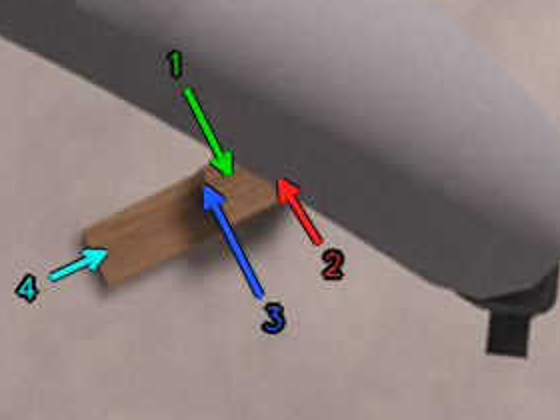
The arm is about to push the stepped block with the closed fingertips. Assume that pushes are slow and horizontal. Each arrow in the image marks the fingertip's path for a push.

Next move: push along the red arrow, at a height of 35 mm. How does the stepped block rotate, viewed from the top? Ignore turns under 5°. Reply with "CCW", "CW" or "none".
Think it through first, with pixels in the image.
The push goes from (318, 241) to (281, 182).
In the image, it goes mostly up.
The center of mass is at (227, 192). Projected to the push's height, it's at (230, 189).
The push's line passes right of the center of mass.
Pushing up, right of the center of mass, turns it counterclockwise.
Answer: CCW
